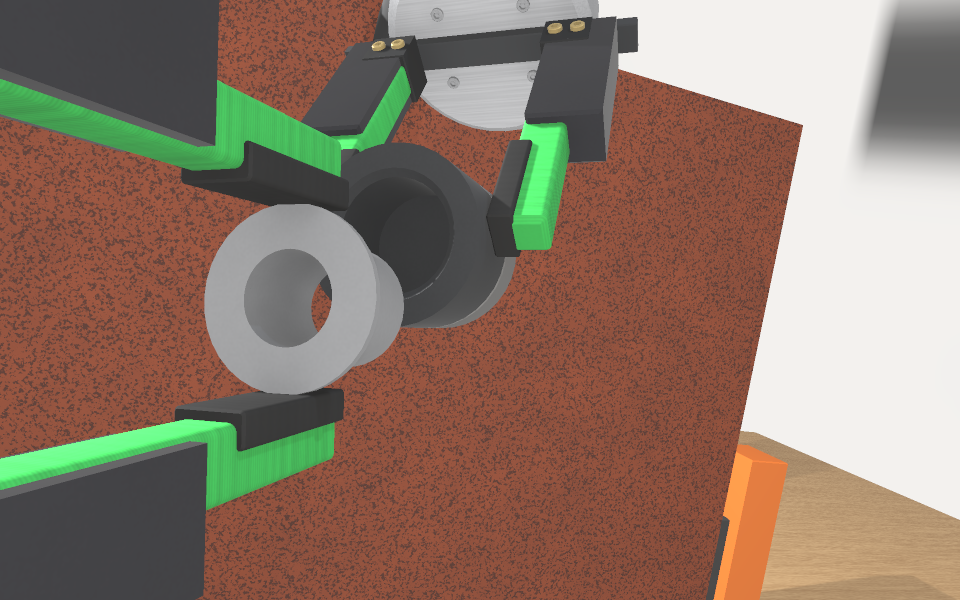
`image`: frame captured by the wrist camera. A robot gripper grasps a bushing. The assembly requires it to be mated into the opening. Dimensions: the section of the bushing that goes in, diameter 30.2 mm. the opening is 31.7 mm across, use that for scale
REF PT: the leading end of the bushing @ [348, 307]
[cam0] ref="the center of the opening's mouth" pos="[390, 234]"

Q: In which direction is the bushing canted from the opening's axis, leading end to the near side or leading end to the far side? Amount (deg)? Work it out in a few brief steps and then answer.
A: If it were straight, the bushing would be seen about 28° from end-on
It's seen about 27° from end-on
Its back end leans 28 - 27 = 1° to the near side, so its leading end points to the far side
Answer: 1 deg to the far side
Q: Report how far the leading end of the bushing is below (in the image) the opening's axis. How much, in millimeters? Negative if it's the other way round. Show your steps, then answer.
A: Leading end at [348, 307], opening at [390, 234]
Gap along the axis ≈ 8.7 mm
Pushed straight in, it lands at [363, 308]
Its miss has a component of 78.1 px toward the bottom of the picture
Scale that way ≈ 3.76 px/mm
Offset = 78.1 / 3.76 = 20.8 mm
Answer: +20.8
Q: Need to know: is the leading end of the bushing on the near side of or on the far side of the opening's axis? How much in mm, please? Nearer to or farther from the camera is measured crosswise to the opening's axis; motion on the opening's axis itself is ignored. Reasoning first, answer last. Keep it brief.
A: Leading end at [348, 307], opening at [390, 234]
Gap along the axis ≈ 8.7 mm
Pushed straight in, it lands at [363, 308]
Its miss has a component of 11.7 px to the far side
Scale that way ≈ 3.43 px/mm
Offset = 11.7 / 3.43 = 3.4 mm
Answer: 3.4 mm to the far side
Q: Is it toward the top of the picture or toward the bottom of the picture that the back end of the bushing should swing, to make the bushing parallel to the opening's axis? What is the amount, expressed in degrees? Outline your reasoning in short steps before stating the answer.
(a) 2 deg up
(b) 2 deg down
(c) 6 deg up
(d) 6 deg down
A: Leading end at [348, 307]
20 mm back along its center line: [308, 301]
If it were straight, that would be at [306, 304]
The difference has a component of 3.4 px toward the top of the picture
At about 4.45 px/mm, that's 3.4 / 4.45 = 0.8 mm
Its back end leans asin(0.8 / 20) = 2° that way, so its leading end points toward the bottom of the picture
Answer: b
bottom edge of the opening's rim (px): [378, 292]
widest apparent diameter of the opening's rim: 119 px
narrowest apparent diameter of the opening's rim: 108 px
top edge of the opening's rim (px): [402, 175]
